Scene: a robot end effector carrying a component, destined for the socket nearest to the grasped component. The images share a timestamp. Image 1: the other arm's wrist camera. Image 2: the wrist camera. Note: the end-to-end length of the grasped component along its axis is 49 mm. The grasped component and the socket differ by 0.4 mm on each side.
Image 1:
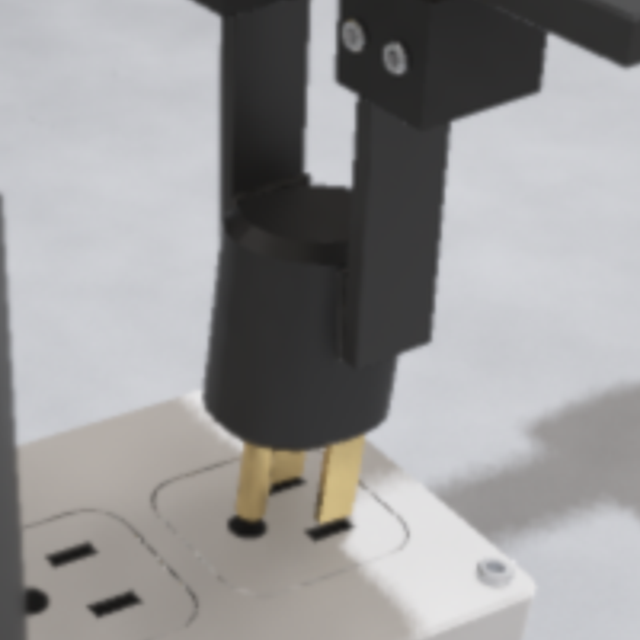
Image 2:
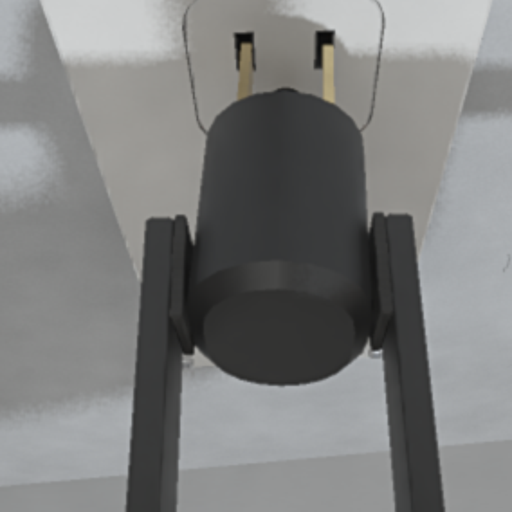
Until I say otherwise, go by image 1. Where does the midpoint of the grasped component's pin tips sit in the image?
[281, 505]
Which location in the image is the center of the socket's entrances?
[278, 515]
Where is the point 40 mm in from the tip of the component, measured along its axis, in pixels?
[314, 271]
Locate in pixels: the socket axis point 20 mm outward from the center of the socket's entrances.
[292, 410]
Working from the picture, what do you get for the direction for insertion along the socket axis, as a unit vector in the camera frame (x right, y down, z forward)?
[-0.01, 0.82, 0.57]
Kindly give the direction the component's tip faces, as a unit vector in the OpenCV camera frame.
[-0.04, 0.87, 0.48]
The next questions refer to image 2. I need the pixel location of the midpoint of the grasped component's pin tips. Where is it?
[288, 85]
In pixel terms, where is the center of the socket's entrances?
[284, 75]
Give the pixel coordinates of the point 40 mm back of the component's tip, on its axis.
[281, 284]
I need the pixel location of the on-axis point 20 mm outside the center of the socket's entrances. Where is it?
[291, 169]
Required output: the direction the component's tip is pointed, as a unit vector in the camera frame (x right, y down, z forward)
[0.00, -0.83, 0.55]
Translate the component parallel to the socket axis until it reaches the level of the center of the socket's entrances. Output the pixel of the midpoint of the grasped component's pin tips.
[287, 75]
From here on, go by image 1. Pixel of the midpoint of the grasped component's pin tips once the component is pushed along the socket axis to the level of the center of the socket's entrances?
[279, 517]
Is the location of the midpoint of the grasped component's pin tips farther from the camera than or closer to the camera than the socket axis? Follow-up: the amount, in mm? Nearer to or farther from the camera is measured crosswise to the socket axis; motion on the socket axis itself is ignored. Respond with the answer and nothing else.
0 mm
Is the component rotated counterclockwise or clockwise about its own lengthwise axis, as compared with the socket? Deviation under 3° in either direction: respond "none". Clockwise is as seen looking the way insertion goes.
none
